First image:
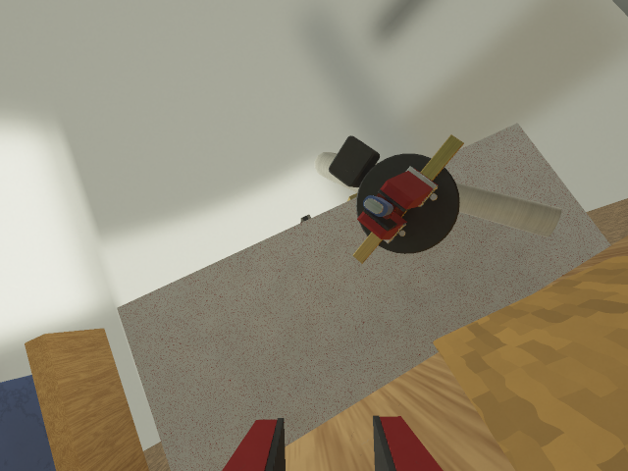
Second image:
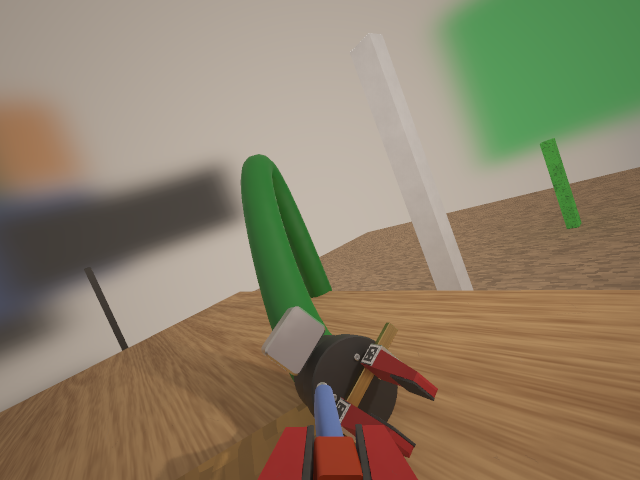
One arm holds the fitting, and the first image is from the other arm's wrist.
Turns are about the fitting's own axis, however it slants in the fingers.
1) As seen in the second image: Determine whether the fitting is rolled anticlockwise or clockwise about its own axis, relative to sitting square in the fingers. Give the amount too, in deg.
5 deg clockwise
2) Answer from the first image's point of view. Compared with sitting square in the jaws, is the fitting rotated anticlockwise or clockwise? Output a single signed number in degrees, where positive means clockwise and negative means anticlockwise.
-5
